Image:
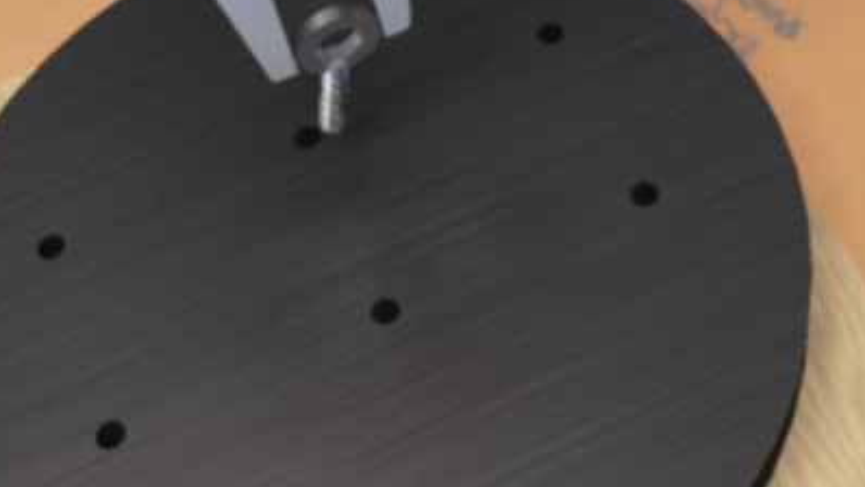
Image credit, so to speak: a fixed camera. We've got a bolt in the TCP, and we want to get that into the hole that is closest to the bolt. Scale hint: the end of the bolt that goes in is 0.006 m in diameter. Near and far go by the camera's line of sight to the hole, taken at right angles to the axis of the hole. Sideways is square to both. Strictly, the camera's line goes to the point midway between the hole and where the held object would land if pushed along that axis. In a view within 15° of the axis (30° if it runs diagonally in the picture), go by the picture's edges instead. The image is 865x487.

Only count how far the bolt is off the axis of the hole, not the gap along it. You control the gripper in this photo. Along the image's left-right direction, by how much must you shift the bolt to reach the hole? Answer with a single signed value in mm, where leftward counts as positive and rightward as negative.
+6.7 mm

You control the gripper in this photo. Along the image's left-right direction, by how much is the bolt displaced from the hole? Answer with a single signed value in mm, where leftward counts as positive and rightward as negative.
-6.7 mm

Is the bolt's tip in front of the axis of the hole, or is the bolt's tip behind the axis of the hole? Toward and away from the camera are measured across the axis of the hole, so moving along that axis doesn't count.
In front

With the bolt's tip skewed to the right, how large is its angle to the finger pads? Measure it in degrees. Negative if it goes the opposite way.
-11.5

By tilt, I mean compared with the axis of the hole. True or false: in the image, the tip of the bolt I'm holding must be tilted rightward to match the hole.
True
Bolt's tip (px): x=332, y=123
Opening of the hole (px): x=307, y=137
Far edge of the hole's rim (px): x=303, y=126
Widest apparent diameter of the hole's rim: 28 px
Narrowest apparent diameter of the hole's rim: 23 px
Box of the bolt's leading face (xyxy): [320, 113, 344, 133]
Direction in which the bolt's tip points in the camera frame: [-0.12, 0.62, 0.78]
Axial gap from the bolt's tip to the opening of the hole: 8.1 mm
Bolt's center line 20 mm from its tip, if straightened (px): x=316, y=76
